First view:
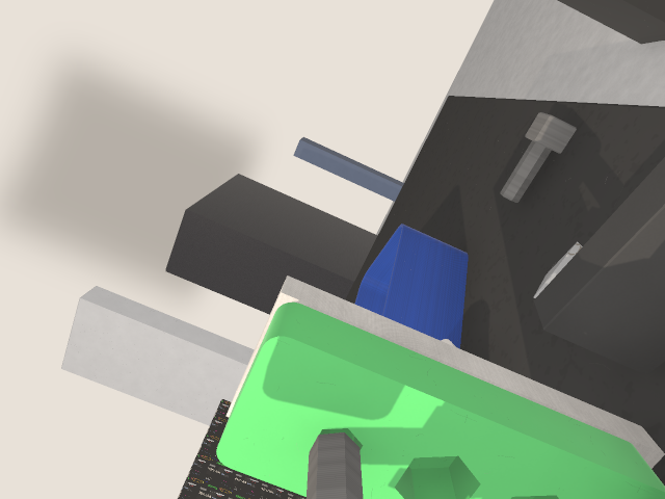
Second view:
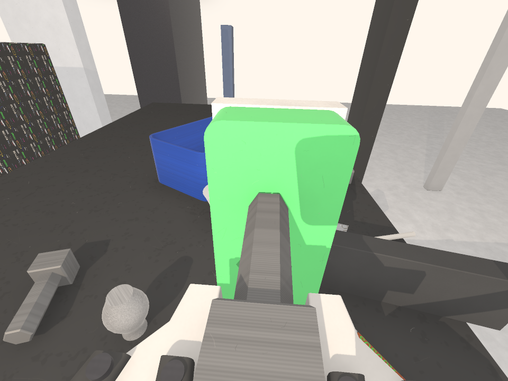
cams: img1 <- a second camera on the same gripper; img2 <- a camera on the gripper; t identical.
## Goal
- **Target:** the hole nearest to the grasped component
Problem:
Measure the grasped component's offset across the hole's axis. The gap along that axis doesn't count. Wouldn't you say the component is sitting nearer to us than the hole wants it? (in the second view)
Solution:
Yes

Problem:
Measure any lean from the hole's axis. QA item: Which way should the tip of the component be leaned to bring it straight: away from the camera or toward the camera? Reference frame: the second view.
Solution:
The tip should be leaned 4.4° away from the camera.

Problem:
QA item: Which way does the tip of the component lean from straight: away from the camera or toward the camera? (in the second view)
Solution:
The tip leans 4.4° toward the camera.

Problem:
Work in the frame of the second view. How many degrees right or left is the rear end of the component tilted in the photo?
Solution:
3.3° left.

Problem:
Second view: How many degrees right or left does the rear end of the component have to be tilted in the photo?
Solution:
3.3° right.
